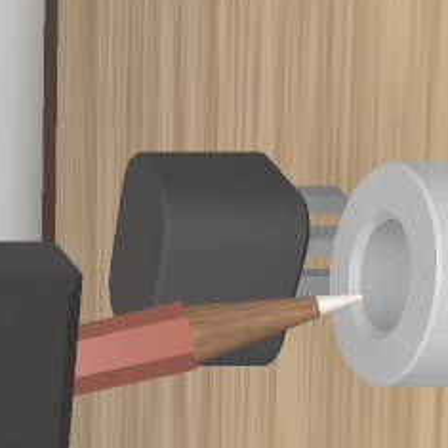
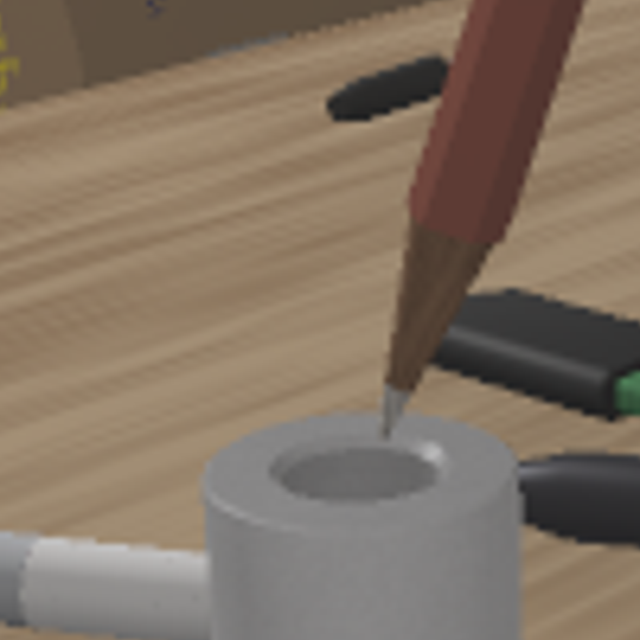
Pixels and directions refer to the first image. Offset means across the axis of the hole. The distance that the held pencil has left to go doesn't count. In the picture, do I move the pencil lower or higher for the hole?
Move it higher in the picture.
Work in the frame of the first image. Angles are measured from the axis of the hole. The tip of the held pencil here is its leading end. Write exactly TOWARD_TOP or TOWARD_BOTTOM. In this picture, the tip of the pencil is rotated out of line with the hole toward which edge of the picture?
TOWARD_TOP
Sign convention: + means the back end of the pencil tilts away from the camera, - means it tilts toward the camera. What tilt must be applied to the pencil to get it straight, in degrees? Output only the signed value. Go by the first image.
-14
